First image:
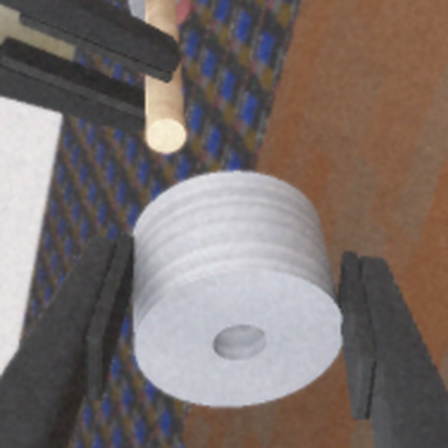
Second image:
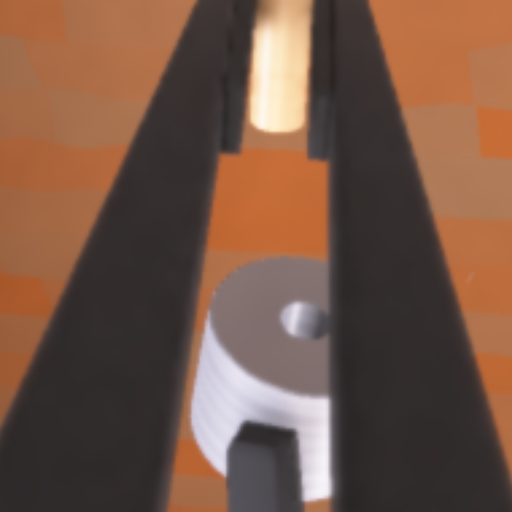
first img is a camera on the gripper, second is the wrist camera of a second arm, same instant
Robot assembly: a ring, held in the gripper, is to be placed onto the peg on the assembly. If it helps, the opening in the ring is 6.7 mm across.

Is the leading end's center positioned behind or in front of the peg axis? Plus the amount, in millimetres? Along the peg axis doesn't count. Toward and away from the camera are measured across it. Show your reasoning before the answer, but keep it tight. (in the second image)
The second image: leading end at [306, 320], peg at [276, 119]
The first image: leading end at [226, 241], peg at [165, 136]
Let g be the gap along the axis, d the offset away from the second image's camera, and s the offset to the right in the second image
s ≈ 5.4 mm
In the second image it looks 25.5 mm out along the axis: 0.89 g - 0.46 d + 0.01 s = 25.5
In the first image it looks 7.6 mm across the axis (right is positive): 0.89 d + 0.45 s = 7.6
Solving: g = 31.6 mm, d = 5.8 mm
Answer: Behind, 5.8 mm

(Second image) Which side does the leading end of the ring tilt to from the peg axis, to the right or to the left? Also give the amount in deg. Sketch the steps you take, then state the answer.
Leading end at [306, 320]
10 mm back along its center line: [293, 378]
If it were straight, that would be at [301, 384]
The difference has a component of 8.3 px to the left
At about 7.53 px/mm, that's 8.3 / 7.53 = 1.1 mm
Its rear end leans asin(1.1 / 10) = 6° that way, so its leading end points to the right
Answer: Right, 6°

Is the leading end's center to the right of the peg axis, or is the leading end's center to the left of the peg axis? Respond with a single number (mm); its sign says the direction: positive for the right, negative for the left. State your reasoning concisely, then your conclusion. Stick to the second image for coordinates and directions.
Leading end at [306, 320], peg at [276, 119]
Gap along the axis ≈ 31.8 mm
Pushed straight on, it lands at [323, 100]
Its miss has a component of 45.2 px to the right
Scale that way ≈ 8.41 px/mm
Offset = 45.2 / 8.41 = 5.4 mm
Answer: 5.4

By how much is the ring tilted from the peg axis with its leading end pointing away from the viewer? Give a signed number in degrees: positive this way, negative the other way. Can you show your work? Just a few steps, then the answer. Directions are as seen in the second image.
Leading end at [306, 320]
10 mm back along its center line: [293, 378]
If it were straight, that would be at [301, 384]
The difference has a component of 4.3 px away from the viewer
At about 5.16 px/mm, that's 4.3 / 5.16 = 0.8 mm
Its rear end leans asin(0.8 / 10) = 5° that way, so its leading end points toward the viewer
Answer: -5
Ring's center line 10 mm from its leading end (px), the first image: [234, 296]
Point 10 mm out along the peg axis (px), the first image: [167, 169]
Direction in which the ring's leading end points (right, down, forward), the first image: [-0.11, -0.66, 0.74]
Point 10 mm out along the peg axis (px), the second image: [272, 194]
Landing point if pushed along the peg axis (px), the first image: [213, 122]
